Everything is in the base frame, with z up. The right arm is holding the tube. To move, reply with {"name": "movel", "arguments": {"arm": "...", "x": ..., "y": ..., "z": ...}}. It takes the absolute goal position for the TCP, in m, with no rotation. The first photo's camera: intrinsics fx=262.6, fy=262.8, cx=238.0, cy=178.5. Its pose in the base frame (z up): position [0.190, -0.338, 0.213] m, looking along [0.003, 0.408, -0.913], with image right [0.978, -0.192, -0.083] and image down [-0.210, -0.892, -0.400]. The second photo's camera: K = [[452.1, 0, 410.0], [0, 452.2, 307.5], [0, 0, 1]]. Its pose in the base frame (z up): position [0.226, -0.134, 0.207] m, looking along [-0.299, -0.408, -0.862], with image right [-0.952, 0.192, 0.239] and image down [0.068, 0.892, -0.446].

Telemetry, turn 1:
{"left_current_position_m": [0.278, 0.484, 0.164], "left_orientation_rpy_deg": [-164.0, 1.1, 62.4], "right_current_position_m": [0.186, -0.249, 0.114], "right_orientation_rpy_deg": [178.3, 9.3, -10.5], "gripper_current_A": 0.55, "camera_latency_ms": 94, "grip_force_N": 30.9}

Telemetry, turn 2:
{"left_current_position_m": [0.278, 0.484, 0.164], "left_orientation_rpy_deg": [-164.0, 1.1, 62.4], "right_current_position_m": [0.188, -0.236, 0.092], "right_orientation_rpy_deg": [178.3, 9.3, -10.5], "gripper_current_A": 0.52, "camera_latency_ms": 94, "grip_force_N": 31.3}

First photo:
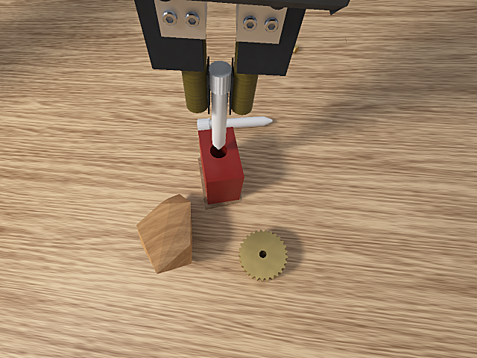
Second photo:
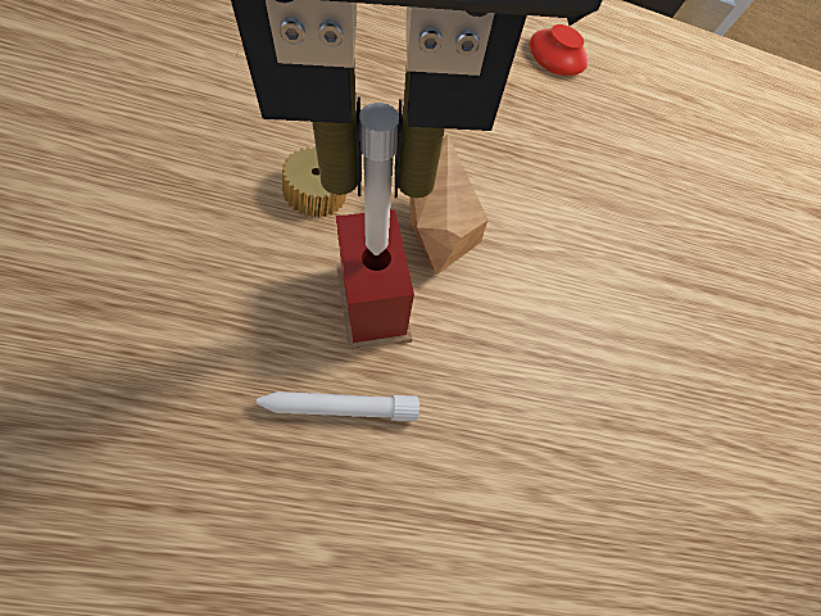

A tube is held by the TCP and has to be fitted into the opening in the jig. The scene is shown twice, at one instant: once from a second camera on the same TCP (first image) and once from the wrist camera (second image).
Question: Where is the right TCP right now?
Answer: [0.188, -0.236, 0.092]
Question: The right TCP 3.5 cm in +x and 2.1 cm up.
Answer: {"name": "movel", "arguments": {"arm": "right", "x": 0.223, "y": -0.236, "z": 0.113}}
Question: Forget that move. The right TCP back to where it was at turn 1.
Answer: {"name": "movel", "arguments": {"arm": "right", "x": 0.186, "y": -0.249, "z": 0.114}}
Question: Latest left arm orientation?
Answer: [-164.0, 1.1, 62.4]
